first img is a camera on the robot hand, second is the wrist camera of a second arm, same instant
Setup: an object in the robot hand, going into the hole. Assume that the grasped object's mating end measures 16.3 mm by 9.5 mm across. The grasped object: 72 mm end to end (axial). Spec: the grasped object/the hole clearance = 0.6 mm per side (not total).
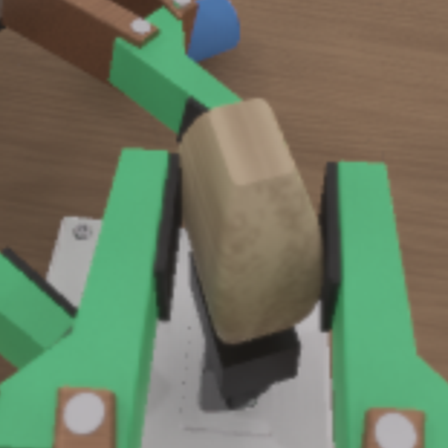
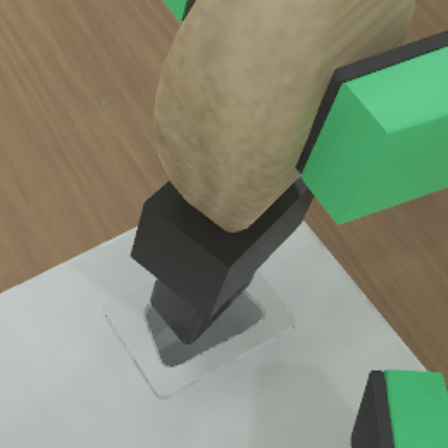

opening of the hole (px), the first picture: (229, 370)
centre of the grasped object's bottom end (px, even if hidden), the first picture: (239, 364)
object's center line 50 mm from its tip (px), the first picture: (246, 225)
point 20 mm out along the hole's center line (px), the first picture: (239, 308)
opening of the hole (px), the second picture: (199, 315)
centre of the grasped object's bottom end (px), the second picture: (196, 295)
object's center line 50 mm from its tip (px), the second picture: (283, 64)
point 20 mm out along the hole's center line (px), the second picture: (203, 242)
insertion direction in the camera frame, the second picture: [0.02, 0.60, 0.80]
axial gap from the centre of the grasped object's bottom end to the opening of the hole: 2.9 mm
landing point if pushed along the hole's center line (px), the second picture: (196, 305)
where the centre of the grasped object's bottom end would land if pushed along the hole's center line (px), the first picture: (238, 373)
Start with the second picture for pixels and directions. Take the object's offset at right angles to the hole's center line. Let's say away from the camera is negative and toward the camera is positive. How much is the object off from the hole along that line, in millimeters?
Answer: -1.6 mm
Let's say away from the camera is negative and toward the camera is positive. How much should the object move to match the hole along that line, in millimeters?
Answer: +1.6 mm
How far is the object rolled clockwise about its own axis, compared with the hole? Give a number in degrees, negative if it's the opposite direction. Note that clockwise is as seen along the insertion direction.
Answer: -20
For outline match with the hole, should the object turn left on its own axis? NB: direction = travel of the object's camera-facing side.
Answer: yes
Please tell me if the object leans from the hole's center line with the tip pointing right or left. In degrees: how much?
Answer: left, 10 degrees
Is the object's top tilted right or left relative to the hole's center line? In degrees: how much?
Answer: right, 10 degrees
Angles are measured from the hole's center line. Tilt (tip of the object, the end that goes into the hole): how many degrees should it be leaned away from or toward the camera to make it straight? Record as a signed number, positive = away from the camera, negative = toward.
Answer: 2°
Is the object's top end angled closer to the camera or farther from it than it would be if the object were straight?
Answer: It's angled farther from the camera.
